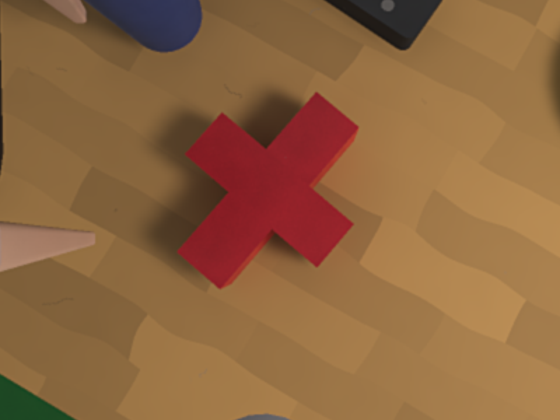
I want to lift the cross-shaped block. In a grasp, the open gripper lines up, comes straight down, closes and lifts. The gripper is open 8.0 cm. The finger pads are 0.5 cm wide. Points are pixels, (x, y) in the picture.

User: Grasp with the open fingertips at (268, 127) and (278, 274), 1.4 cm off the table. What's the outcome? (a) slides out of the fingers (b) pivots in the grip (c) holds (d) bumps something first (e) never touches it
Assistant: c
